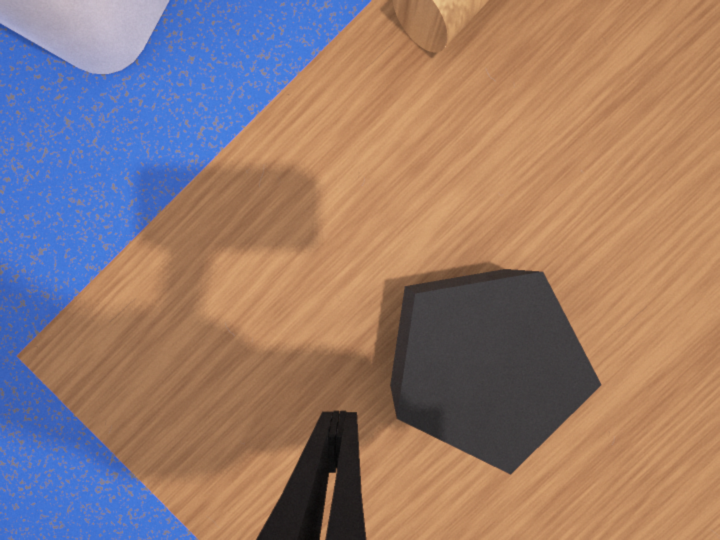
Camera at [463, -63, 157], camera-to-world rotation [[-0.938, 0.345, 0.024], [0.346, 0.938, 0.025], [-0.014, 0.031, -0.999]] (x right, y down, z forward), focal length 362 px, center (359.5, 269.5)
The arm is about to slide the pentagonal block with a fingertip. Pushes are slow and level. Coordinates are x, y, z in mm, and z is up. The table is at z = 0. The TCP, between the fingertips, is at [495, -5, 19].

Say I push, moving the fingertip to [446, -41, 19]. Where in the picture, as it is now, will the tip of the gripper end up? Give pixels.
[427, 296]

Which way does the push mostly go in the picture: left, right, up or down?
up

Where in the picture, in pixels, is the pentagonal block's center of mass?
[478, 356]

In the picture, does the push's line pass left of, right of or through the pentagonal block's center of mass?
Left of it

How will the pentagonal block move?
It slides, and turns clockwise by about 15° (seen from above).
